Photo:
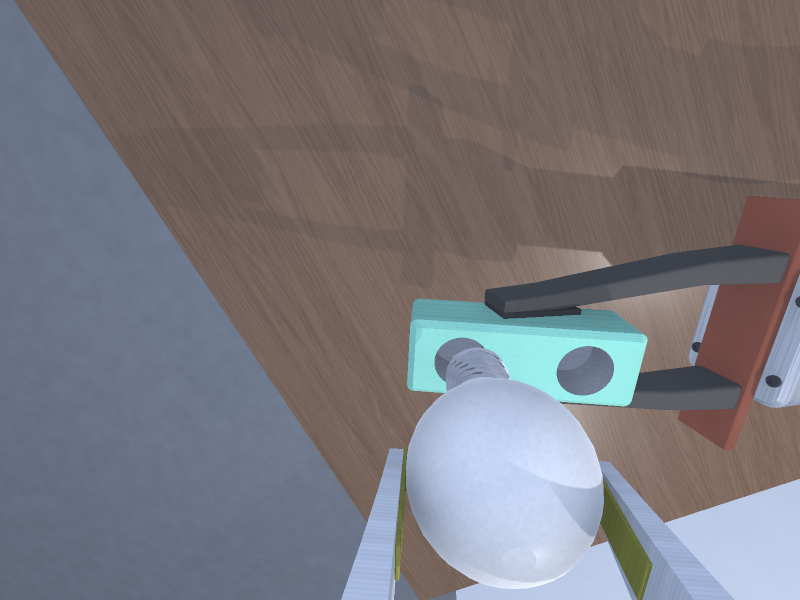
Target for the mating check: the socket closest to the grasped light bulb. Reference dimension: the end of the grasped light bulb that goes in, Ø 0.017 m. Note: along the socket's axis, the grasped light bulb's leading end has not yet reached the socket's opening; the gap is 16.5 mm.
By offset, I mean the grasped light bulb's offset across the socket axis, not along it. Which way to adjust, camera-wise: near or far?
Far.
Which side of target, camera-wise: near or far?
Near.
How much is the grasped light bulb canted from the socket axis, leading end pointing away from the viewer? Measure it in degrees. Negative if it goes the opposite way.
0.0
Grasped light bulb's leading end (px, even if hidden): (475,373)
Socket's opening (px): (461,362)
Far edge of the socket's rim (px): (466,386)
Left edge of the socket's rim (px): (434,367)
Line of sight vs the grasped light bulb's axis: 29.4°
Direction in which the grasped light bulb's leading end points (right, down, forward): [0.07, -0.31, 0.95]
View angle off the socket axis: 27.6°
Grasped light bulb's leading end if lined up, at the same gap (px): (466,389)
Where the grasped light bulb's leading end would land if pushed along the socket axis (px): (469,347)
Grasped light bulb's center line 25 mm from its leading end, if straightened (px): (488,430)
